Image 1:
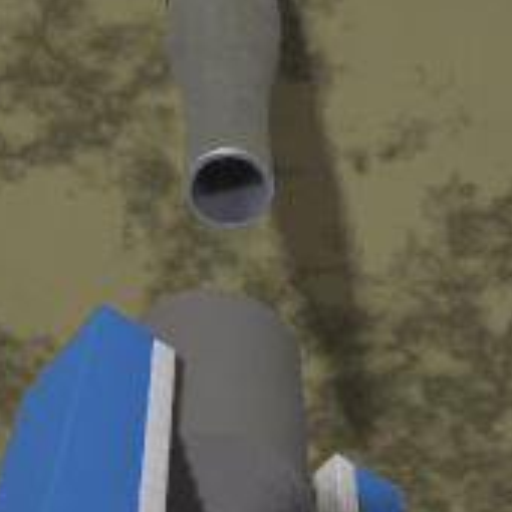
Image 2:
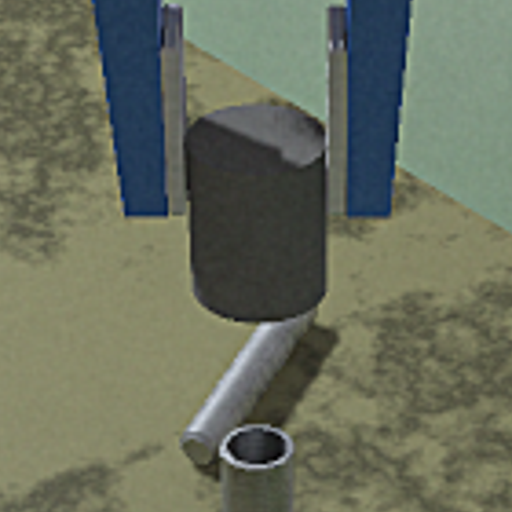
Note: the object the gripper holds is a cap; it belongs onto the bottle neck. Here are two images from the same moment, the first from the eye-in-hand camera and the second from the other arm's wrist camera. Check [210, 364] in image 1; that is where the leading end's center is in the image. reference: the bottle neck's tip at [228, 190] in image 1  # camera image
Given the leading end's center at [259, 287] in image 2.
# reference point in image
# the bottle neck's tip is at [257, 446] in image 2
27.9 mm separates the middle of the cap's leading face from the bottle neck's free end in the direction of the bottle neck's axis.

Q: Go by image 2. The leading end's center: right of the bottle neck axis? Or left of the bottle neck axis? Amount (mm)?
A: 0 mm
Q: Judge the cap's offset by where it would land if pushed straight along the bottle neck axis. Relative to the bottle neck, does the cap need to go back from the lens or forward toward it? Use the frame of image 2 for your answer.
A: Back from the lens, 4 mm.
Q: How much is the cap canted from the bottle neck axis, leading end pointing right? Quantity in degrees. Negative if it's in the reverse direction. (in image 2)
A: +0.9
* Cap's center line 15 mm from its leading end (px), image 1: [207, 467]
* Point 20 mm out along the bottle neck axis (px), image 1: [231, 287]
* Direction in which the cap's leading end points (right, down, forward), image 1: [0.05, -0.59, 0.81]
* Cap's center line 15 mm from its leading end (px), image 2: [257, 182]
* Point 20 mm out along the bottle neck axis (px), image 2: [256, 322]
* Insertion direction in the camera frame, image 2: [-0.05, 0.76, 0.65]
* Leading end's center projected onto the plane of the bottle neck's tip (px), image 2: [260, 464]
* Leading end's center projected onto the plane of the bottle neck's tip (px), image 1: [209, 218]
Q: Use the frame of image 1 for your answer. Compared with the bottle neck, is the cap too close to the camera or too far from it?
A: Too far
